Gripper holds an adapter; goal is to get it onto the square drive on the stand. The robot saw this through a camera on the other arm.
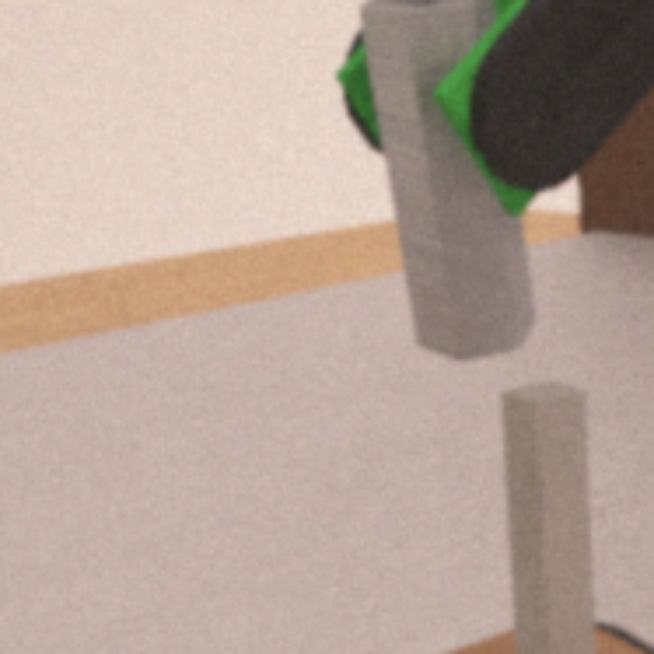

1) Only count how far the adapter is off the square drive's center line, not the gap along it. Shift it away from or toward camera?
Toward

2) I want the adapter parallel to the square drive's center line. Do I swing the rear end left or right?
Right

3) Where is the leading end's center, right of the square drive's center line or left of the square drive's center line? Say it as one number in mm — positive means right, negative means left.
-6

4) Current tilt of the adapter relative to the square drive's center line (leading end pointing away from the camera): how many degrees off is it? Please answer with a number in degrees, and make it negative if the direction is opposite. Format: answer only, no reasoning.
12

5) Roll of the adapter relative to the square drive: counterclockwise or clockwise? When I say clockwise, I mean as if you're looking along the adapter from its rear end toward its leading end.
Counterclockwise

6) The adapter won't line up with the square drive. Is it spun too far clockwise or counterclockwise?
It's spun 9° too far counterclockwise.

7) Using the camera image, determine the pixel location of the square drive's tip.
(542, 391)

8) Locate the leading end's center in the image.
(478, 336)

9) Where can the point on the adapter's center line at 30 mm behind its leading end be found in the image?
(435, 55)

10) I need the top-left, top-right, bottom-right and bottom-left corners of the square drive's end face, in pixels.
(498, 391), (550, 379), (587, 391), (535, 403)

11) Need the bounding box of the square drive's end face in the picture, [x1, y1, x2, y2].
[498, 379, 587, 403]

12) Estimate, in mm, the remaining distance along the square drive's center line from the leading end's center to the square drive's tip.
4 mm

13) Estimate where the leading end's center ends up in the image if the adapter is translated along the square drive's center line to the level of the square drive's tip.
(480, 371)
